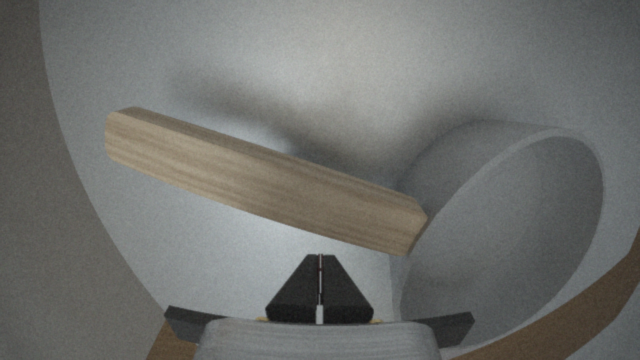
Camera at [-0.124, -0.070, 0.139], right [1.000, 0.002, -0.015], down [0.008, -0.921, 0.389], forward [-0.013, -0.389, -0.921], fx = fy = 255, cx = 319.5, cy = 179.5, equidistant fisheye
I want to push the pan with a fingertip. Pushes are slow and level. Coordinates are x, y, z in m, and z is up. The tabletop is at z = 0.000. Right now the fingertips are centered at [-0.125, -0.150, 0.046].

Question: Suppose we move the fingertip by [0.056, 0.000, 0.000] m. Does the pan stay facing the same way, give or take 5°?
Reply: Yes

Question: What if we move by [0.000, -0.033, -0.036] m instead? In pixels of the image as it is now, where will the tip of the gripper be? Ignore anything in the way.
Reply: [321, 261]

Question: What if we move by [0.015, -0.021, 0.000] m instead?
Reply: [348, 289]
